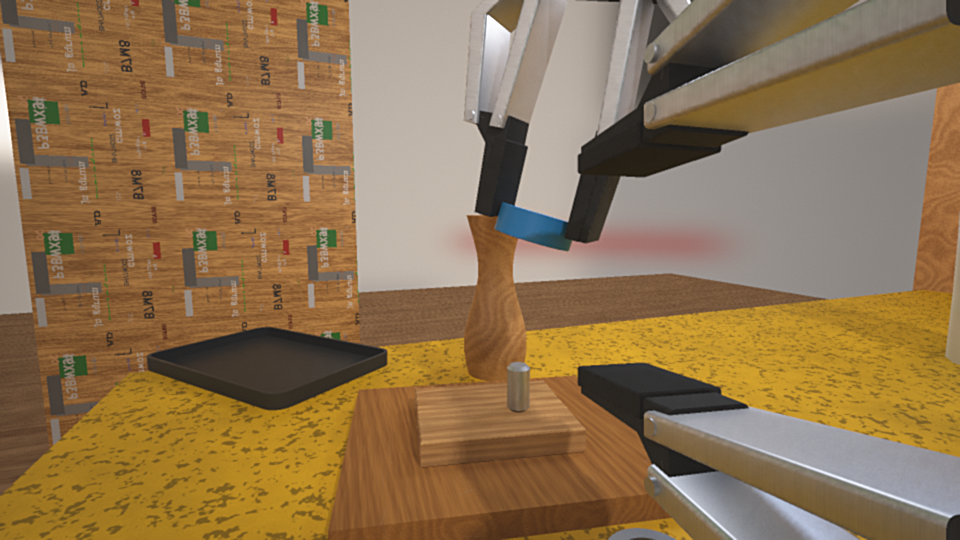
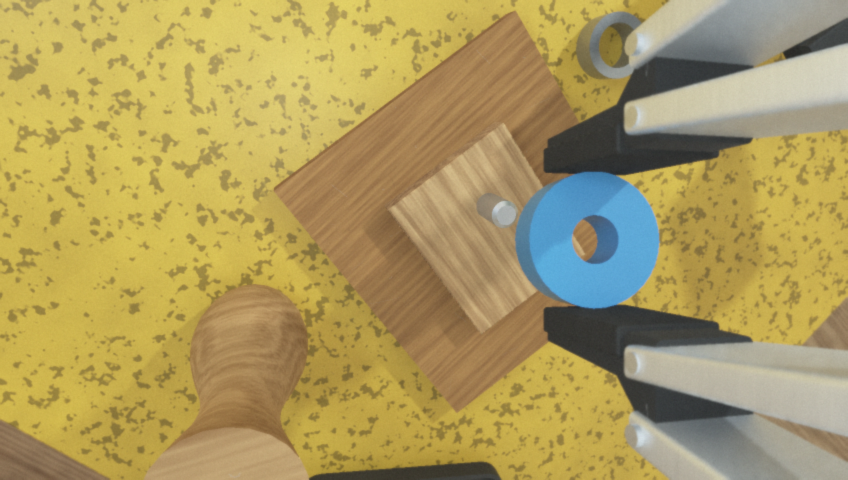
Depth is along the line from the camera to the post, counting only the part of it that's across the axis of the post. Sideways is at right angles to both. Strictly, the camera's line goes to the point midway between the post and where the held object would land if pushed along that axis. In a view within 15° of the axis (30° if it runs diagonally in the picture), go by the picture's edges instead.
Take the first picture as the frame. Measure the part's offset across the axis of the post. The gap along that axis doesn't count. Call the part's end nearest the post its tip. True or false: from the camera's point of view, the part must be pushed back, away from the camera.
False
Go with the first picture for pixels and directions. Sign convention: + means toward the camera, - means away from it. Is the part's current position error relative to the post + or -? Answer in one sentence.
The error is -.
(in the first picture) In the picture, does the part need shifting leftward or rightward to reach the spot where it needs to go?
It needs shifting leftward.
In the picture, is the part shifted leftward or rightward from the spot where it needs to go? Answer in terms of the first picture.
It's shifted rightward.
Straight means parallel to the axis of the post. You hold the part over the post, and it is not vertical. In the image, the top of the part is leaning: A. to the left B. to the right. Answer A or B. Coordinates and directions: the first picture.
B
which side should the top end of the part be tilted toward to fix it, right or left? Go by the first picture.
left
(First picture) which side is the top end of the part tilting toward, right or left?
right
